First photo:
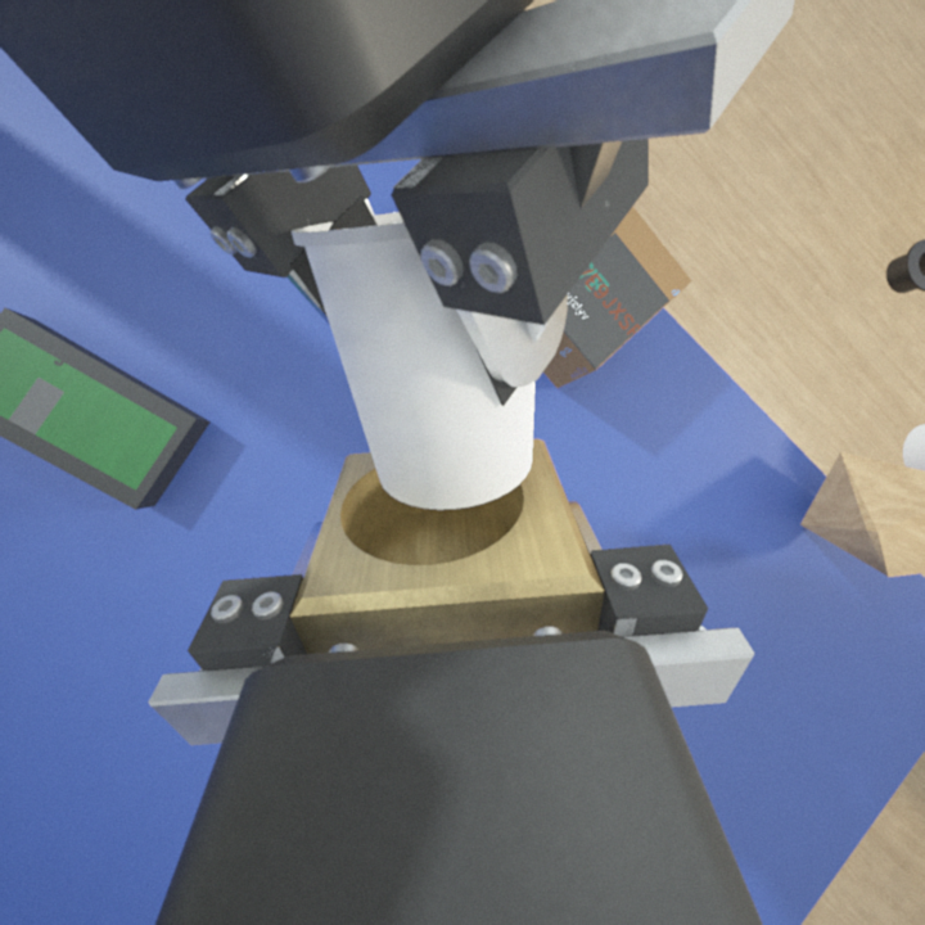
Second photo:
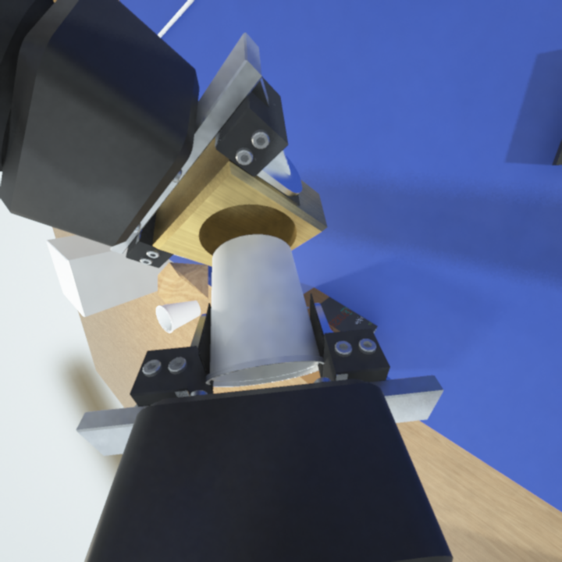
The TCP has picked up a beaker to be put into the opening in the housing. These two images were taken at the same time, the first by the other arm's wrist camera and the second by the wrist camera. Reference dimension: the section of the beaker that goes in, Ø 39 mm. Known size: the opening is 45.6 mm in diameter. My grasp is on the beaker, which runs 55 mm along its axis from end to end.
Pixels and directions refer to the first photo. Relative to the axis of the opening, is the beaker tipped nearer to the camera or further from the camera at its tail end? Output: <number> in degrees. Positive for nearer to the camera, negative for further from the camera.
-1

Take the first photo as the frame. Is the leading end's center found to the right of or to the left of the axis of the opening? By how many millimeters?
Right, 6.7 mm

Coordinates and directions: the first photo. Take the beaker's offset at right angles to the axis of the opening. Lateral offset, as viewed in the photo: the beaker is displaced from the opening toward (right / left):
Right

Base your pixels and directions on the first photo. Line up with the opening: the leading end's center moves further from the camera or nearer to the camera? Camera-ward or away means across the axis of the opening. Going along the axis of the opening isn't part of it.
Nearer

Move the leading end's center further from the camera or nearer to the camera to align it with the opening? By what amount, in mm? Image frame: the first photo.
Nearer, 6.8 mm

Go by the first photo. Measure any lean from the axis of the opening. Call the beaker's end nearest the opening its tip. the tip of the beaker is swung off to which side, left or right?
right

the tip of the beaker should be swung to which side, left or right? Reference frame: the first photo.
left
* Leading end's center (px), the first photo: [454, 461]
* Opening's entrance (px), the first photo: [432, 497]
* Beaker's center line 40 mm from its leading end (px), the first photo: [432, 298]
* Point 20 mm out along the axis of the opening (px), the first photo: [422, 427]
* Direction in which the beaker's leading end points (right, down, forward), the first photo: [0.11, 0.84, 0.54]
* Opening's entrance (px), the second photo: [249, 238]
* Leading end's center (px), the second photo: [252, 259]
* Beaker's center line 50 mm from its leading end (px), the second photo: [265, 362]
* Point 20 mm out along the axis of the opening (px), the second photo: [252, 275]
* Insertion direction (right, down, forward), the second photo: [-0.12, -0.89, 0.44]
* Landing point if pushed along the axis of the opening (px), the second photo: [252, 249]
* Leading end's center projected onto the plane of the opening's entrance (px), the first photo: [456, 478]
